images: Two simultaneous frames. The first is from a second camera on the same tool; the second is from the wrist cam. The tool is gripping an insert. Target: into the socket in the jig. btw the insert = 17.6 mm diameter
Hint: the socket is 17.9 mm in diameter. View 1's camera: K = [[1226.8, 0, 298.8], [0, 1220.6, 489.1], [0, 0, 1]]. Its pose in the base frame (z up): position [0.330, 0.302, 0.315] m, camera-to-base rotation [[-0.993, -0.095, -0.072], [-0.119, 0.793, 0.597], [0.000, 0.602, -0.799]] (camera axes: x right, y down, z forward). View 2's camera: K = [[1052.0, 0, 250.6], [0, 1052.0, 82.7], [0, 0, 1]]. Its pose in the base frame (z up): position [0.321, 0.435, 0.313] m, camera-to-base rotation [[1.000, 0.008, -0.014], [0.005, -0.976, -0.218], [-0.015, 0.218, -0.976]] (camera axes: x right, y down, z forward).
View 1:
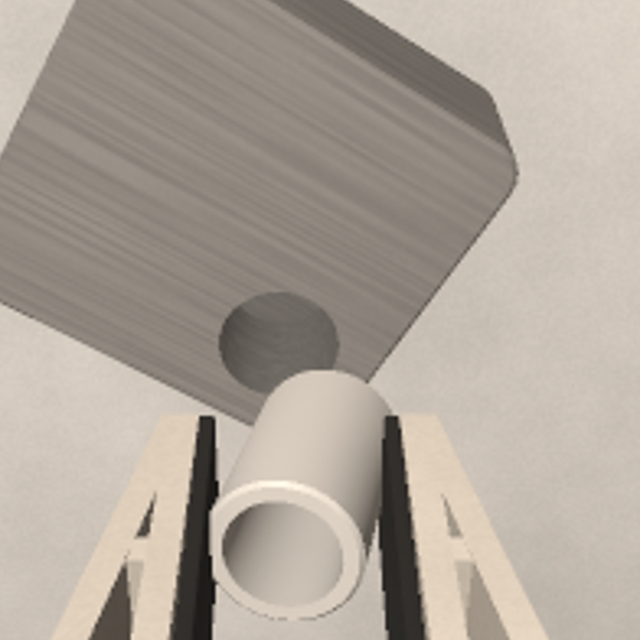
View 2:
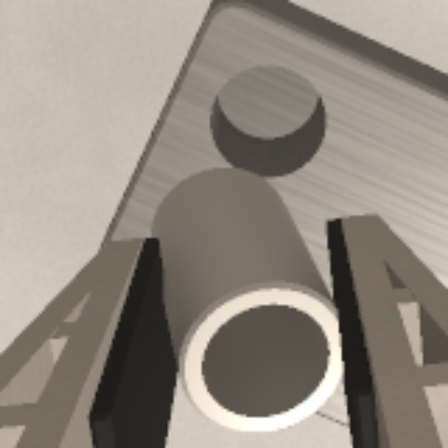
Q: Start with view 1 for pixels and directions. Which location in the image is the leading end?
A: (327, 433)

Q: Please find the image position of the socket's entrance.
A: (278, 345)

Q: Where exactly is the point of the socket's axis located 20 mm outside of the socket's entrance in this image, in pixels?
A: (276, 420)

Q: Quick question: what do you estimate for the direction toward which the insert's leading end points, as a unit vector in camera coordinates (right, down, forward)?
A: [0.19, -0.48, 0.86]

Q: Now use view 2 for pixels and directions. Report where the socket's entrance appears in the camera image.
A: (268, 122)

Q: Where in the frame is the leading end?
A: (220, 231)

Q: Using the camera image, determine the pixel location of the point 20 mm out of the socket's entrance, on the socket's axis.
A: (268, 159)

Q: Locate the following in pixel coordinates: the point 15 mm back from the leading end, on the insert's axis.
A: (241, 291)

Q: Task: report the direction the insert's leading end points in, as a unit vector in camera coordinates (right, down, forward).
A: [-0.18, -0.32, 0.93]

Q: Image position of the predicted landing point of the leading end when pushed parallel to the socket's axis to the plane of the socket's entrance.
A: (229, 160)

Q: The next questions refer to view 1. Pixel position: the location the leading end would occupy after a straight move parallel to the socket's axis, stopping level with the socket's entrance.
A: (323, 313)

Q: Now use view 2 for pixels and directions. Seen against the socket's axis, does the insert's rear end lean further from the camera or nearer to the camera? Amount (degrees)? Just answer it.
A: 6 degrees further

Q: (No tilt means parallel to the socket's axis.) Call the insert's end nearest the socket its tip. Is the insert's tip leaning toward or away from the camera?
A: It's leaning toward the camera.

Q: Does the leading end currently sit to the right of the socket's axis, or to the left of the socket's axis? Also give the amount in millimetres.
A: 6 mm left

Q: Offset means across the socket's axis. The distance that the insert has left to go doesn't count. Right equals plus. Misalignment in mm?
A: -6 mm

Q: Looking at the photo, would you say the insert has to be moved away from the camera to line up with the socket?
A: No

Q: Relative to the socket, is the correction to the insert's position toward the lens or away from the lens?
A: Toward the lens

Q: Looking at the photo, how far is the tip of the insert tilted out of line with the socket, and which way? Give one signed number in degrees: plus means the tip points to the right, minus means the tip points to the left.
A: -12°

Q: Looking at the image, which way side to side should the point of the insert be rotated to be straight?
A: Right

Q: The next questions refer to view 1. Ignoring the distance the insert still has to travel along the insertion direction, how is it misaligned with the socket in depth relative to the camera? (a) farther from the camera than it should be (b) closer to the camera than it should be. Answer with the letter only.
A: b

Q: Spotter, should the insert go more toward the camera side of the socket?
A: No
